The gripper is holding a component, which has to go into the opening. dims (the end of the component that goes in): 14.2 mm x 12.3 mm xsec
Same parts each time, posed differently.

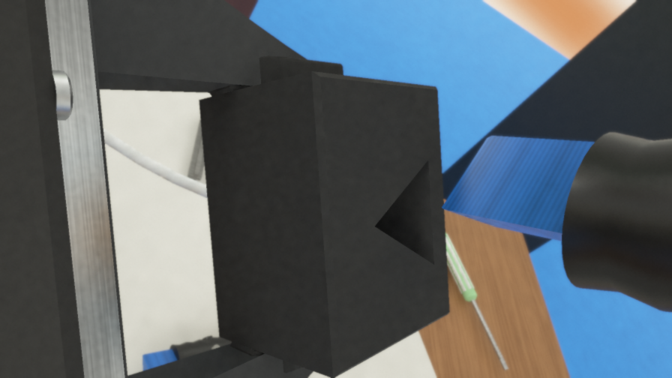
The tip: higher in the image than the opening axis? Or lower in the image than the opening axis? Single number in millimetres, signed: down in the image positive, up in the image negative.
-4.1

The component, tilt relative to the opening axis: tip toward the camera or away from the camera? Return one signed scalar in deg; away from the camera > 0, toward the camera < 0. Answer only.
4

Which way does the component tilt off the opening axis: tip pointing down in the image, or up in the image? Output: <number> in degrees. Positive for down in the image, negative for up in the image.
-8
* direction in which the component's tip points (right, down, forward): [-0.67, -0.14, 0.73]
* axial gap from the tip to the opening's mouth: 10.1 mm

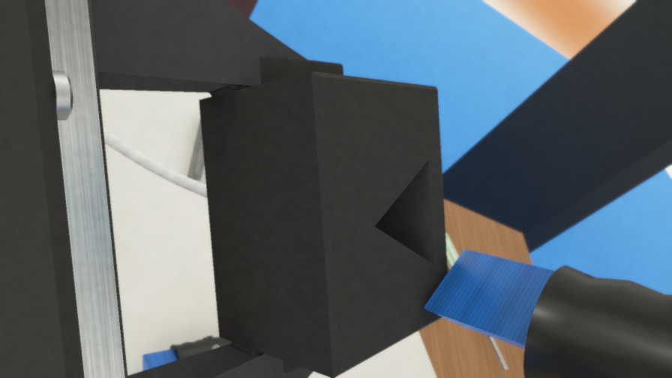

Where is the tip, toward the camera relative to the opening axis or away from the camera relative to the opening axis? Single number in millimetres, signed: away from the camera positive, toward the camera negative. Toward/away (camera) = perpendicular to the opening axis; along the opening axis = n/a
10.7

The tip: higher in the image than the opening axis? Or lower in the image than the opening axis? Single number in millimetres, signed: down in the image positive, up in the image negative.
11.8

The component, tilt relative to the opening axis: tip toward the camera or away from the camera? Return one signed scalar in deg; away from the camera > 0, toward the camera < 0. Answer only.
-2

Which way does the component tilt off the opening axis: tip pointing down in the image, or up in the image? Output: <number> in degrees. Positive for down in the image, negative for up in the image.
-8
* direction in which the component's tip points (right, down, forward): [-0.73, -0.14, 0.67]
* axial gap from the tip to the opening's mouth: 1.1 mm

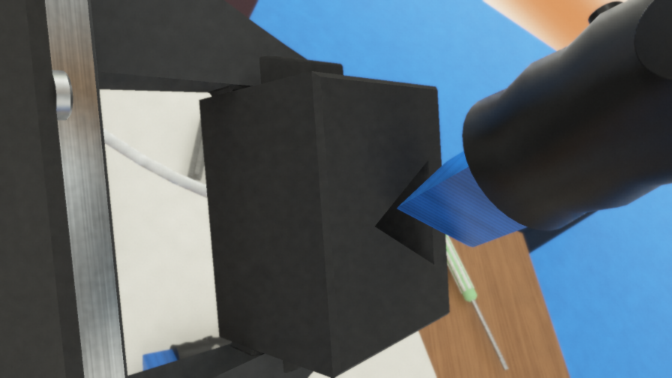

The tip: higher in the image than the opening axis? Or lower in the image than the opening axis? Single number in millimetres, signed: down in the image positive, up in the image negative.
-1.8

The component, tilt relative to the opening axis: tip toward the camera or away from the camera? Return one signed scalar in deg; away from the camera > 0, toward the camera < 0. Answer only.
17

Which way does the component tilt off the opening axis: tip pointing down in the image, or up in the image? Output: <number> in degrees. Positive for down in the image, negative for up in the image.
20
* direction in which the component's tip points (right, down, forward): [-0.48, 0.36, 0.80]
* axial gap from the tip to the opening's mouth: 4.1 mm

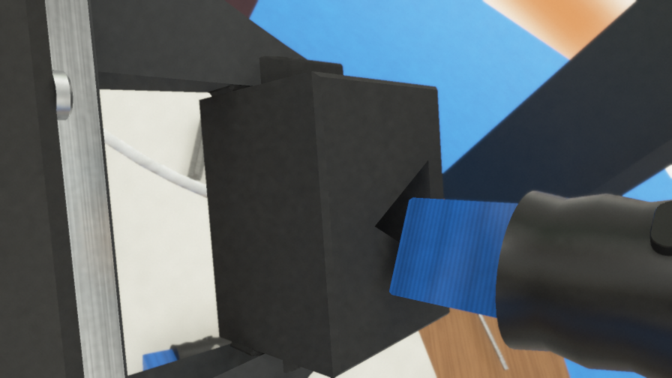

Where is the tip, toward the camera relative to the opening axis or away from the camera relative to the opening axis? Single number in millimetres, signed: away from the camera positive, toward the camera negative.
-3.1

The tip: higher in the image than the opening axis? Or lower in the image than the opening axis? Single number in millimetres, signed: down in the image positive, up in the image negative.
5.2

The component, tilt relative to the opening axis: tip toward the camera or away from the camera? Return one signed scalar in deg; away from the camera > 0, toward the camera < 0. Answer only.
-2

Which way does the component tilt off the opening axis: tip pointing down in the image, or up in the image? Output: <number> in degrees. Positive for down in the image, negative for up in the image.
-2
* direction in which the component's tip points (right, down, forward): [-0.75, -0.04, 0.66]
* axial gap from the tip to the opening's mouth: 2.2 mm

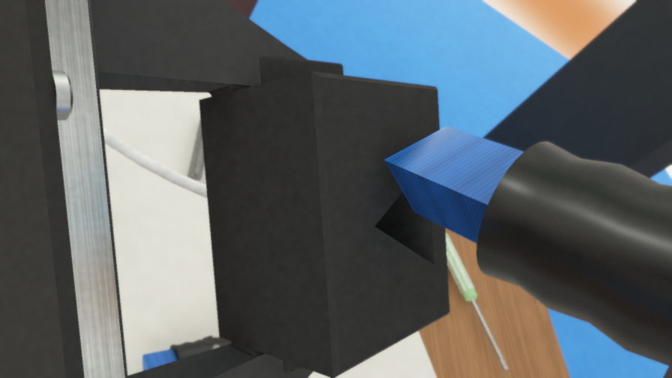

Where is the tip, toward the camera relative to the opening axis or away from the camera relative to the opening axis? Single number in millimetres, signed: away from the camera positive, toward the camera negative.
-4.0

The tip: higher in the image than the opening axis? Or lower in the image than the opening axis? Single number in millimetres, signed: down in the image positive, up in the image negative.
-7.7

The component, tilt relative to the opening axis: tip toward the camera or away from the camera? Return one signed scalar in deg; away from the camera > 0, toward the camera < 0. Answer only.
0

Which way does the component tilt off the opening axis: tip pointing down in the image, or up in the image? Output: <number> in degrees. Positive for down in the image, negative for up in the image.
-22
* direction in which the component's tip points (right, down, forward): [-0.68, -0.36, 0.63]
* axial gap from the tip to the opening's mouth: 2.8 mm

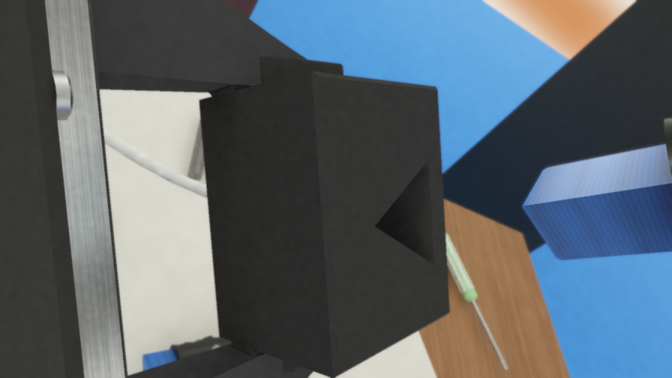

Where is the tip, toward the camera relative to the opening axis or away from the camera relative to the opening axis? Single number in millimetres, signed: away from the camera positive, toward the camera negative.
7.6

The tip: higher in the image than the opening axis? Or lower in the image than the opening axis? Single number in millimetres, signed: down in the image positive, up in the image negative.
-1.4

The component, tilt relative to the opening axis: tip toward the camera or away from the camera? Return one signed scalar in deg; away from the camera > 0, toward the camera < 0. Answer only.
-3

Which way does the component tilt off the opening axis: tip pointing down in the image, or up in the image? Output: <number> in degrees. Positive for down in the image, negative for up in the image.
10
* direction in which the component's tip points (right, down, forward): [-0.76, 0.18, 0.63]
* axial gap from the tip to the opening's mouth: 16.7 mm
